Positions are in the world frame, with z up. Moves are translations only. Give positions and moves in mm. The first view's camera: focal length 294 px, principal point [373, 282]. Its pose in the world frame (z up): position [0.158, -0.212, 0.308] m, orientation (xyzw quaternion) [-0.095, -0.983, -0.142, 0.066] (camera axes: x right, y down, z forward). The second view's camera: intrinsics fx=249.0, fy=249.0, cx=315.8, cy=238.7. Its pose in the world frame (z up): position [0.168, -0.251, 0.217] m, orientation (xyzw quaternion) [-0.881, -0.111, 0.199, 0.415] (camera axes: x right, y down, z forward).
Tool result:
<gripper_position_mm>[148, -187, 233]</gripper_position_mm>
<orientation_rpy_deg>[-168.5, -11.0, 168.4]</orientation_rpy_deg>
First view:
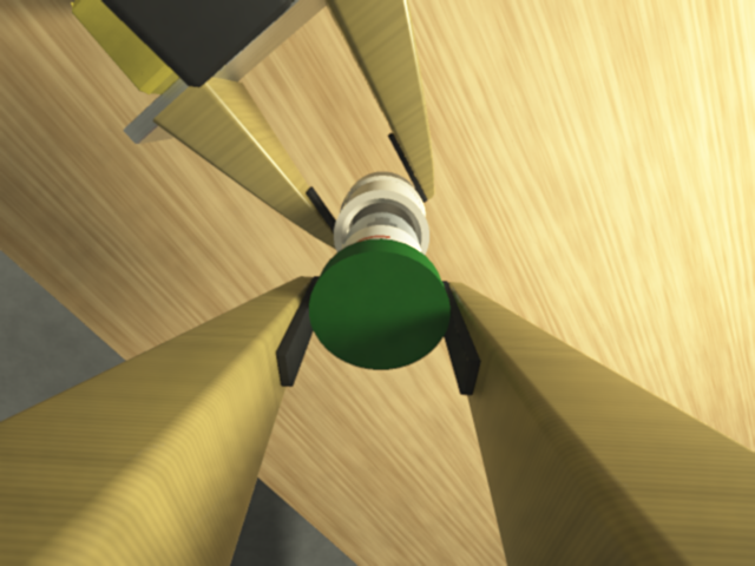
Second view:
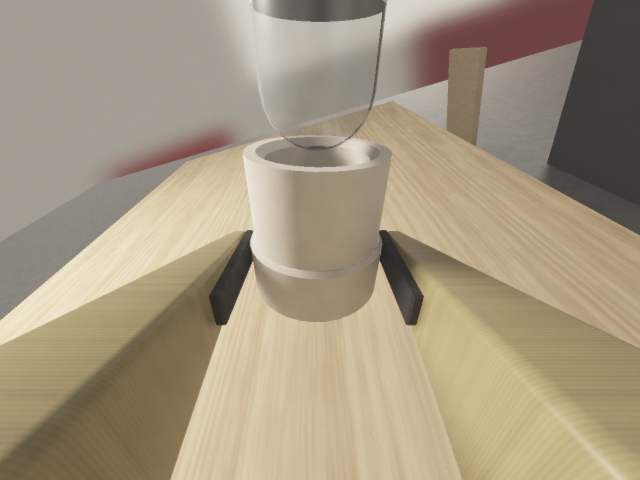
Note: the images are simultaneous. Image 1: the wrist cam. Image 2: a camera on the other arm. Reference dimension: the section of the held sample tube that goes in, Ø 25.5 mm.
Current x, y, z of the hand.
[148, -187, 233]
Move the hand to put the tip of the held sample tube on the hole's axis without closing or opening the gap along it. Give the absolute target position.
[148, -187, 233]
